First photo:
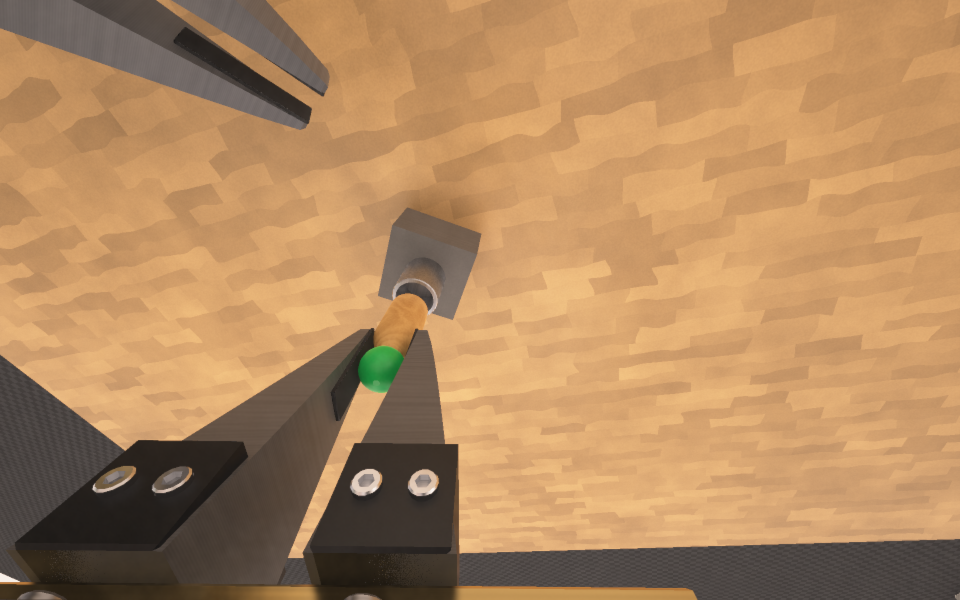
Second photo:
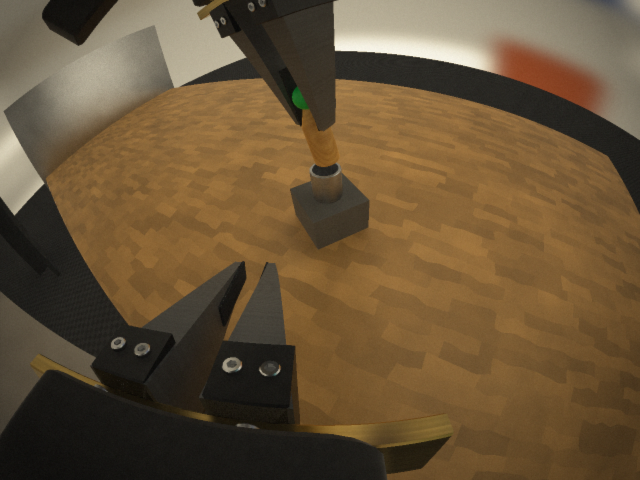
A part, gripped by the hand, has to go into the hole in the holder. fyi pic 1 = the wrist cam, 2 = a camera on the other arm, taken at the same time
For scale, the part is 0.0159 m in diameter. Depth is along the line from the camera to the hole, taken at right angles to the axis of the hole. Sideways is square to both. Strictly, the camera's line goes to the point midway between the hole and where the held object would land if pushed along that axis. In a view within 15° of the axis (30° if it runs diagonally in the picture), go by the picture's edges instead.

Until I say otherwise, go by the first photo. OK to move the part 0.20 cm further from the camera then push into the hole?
Not yet. That move goes the wrong way. Tilt the part's rear end 10.8° further from the camera, pivoting on its leading end. Shift the part 0.20 cm nearer to the camera. Then push it straight in.
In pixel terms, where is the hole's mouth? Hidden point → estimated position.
[414, 299]
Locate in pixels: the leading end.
[409, 310]
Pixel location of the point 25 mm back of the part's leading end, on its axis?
[396, 339]
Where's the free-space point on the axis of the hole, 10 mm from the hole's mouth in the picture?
[408, 311]
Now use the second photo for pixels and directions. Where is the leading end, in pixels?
[327, 159]
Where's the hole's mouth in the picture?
[325, 168]
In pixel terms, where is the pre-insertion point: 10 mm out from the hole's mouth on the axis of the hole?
[323, 155]
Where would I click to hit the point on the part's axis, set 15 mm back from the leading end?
[320, 139]
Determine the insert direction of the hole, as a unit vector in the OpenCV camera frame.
[0.10, 0.65, 0.75]
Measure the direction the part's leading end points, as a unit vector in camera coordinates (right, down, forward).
[0.28, 0.58, 0.76]
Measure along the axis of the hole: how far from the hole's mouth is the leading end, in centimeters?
0.62 cm
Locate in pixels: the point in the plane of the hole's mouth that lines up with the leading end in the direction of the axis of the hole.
[328, 167]
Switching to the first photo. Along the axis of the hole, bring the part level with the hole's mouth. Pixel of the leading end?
[412, 302]
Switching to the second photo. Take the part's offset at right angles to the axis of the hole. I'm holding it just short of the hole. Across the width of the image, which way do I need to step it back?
To the left.
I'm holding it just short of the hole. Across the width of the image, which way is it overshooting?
To the right.
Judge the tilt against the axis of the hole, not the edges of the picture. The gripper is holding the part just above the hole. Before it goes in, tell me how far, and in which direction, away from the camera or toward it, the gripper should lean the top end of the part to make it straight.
3.1 degrees, away from the camera
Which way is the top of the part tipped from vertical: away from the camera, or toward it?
toward
